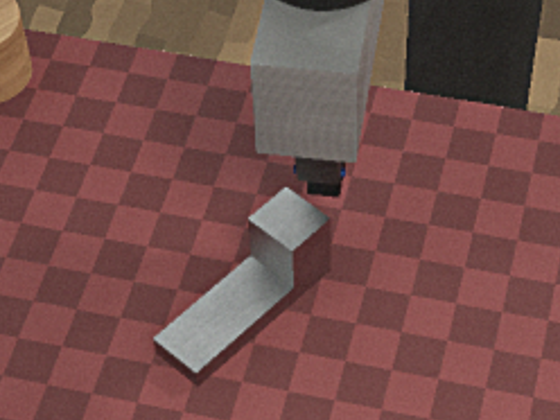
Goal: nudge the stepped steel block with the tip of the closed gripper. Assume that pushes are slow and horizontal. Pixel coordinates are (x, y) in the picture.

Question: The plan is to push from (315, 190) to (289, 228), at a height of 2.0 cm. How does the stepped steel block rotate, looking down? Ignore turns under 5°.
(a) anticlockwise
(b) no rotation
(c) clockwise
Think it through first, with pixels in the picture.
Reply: In the picture, it goes mostly down.
The center of mass is at (262, 277). Projected to the push's height, it's at (261, 268).
The push's line passes through the center of mass.
Pushing down, through the center of mass, slides it with almost no turn.
Answer: b
